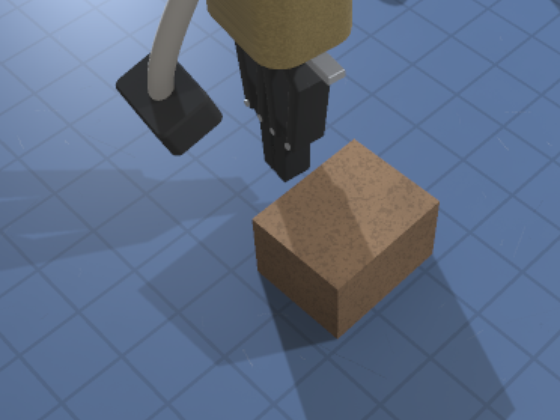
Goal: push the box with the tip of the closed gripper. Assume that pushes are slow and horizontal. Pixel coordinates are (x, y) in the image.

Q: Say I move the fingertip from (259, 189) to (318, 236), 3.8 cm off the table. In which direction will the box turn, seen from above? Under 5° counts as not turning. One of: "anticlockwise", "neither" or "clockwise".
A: anticlockwise
